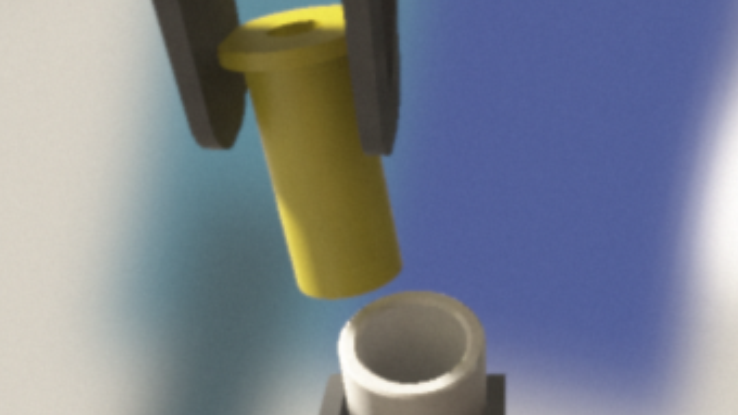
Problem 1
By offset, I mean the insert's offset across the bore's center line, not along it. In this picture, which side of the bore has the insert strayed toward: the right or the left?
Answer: It has strayed toward the left.

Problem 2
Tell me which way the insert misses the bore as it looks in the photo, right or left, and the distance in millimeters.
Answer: Left, 6.7 millimeters

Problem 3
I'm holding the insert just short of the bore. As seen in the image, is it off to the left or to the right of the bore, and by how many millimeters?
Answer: To the left, 6.7 mm

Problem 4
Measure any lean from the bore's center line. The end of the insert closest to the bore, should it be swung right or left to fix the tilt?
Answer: It should be swung left.

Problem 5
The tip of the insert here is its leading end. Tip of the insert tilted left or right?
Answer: Right

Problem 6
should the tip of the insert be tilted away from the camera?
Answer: yes

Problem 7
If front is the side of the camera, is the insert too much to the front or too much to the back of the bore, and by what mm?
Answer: Too much to the back, 8.4 mm.

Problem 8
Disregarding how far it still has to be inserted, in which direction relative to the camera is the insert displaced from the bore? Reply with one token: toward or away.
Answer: away
